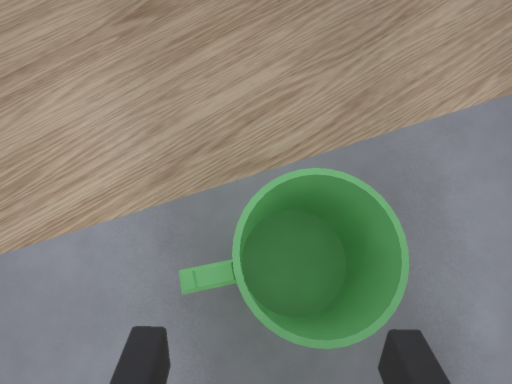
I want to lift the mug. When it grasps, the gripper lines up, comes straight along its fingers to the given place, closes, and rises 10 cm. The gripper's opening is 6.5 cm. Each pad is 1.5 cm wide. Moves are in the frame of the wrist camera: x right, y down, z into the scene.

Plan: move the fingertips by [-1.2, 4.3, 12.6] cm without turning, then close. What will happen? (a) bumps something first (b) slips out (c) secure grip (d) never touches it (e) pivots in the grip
a

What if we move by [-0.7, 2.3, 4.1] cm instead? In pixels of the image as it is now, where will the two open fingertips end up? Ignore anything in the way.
[177, 356] and [329, 357]
